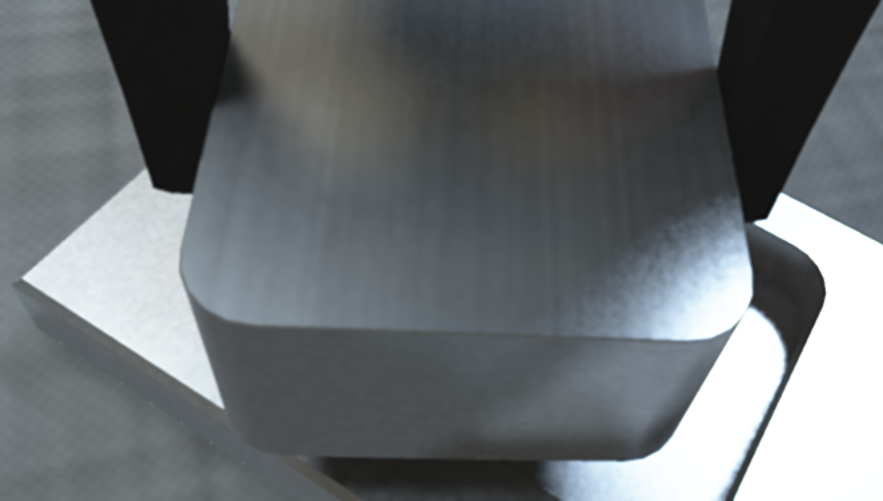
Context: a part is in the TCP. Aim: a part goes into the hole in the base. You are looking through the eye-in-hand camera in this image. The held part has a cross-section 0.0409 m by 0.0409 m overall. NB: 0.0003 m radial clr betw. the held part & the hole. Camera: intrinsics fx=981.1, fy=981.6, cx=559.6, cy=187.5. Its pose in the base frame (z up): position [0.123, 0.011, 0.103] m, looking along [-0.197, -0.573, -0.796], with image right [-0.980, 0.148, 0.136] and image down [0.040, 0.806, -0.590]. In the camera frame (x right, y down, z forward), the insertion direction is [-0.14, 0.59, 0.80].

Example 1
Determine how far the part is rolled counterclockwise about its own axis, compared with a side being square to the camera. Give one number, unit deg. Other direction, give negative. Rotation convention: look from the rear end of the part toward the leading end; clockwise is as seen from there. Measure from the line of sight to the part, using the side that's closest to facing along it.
4
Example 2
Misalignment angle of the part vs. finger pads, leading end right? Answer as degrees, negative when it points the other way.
0
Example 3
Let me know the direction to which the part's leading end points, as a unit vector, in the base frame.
[0.00, 0.00, -1.00]
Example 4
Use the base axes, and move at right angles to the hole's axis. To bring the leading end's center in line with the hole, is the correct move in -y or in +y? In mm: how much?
+y, 1.4 mm
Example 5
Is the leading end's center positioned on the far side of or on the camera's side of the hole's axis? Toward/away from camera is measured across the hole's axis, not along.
camera's side
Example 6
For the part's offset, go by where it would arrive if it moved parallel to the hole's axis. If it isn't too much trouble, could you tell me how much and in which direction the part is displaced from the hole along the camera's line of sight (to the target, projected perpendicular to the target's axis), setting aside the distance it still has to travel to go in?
3.9 mm toward the camera
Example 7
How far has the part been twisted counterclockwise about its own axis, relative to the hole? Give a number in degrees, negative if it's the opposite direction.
32
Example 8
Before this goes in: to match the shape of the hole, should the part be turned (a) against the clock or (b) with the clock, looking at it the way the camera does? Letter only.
b
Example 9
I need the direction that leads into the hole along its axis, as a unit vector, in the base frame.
[0.00, 0.00, -1.00]
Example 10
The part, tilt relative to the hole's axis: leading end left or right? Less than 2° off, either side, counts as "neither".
neither
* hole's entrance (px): [605, 310]
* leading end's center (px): [463, 259]
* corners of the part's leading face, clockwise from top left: [279, 90], [648, 114], [687, 464], [213, 455]
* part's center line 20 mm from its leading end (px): [477, 130]
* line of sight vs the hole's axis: 31°
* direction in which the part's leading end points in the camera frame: [-0.14, 0.59, 0.80]
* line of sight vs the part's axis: 32°
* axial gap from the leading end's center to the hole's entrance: 10.1 mm
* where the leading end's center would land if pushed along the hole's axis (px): [458, 309]
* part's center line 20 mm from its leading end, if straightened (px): [477, 130]
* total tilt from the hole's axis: 0°
